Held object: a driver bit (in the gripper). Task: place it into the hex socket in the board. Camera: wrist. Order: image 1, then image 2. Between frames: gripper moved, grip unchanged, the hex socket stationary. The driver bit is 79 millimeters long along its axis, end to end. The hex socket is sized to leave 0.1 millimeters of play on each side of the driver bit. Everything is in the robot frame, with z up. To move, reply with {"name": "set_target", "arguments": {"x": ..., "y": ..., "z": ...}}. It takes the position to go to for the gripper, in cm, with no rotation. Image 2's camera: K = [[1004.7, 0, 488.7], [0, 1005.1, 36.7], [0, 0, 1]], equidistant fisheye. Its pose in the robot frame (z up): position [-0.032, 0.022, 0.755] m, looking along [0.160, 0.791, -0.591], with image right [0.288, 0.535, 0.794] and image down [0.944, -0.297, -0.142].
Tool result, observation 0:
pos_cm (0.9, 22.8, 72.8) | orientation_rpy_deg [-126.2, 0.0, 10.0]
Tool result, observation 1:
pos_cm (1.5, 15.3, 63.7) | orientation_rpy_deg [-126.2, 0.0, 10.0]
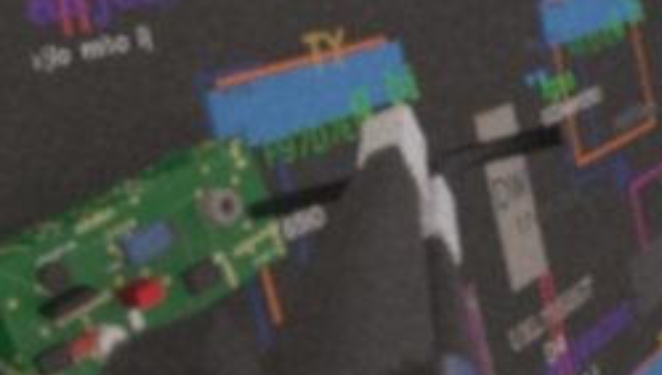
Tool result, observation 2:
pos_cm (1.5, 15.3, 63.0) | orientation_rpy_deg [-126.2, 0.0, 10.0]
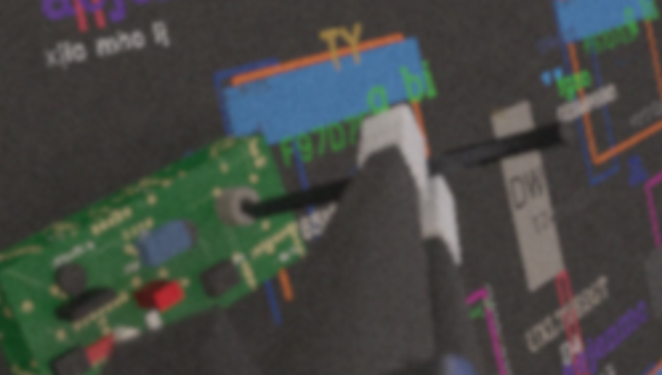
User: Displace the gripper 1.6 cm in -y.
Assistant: {"name": "set_target", "arguments": {"x": 1.5, "y": 13.7, "z": 63.0}}
